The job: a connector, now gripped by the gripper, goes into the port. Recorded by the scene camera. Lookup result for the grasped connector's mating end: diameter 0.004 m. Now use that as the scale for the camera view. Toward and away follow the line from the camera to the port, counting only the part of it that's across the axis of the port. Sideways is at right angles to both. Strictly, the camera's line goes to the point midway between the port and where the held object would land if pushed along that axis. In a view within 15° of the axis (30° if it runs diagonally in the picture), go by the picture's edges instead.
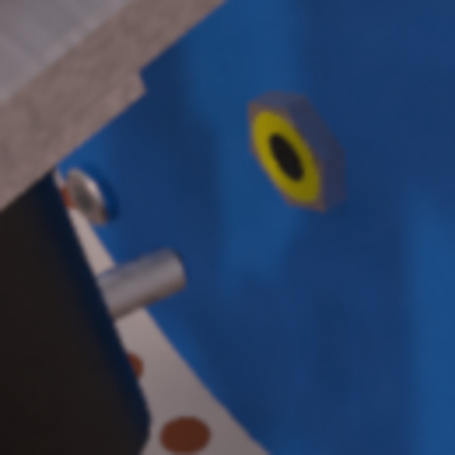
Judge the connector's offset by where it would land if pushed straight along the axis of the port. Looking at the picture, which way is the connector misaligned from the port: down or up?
Down
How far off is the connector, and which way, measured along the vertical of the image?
2.8 mm toward the bottom
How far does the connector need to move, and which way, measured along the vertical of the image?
2.8 mm toward the top
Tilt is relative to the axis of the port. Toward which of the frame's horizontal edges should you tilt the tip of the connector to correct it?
Toward the top edge
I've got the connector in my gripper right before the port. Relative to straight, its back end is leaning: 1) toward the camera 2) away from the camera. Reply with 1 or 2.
2
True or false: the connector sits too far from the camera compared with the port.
True
